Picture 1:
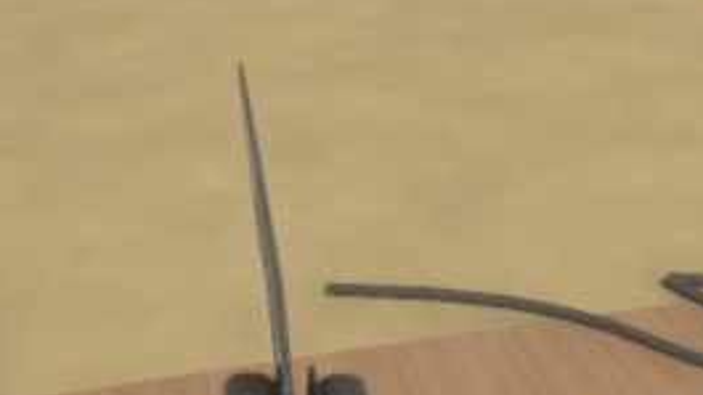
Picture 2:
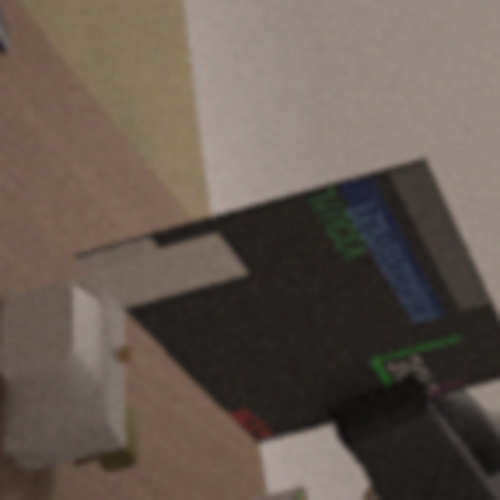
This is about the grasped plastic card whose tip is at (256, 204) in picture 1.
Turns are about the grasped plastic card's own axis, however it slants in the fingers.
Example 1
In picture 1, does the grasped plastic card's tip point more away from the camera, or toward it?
away

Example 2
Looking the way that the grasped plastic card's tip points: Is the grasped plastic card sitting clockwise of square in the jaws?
no

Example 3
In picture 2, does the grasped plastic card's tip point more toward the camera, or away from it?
toward

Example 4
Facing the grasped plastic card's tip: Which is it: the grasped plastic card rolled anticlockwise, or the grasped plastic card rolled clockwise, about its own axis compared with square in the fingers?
clockwise
